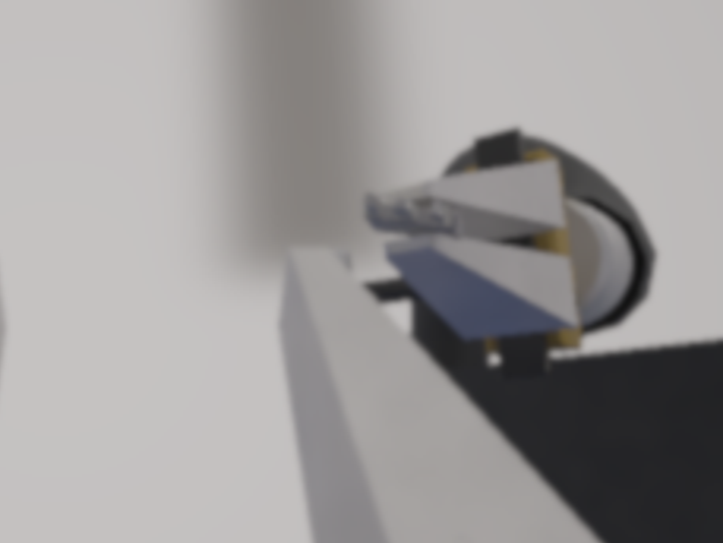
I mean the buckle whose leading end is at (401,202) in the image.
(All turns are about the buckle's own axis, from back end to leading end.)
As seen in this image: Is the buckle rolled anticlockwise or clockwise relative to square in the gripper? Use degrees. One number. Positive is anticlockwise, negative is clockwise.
-18
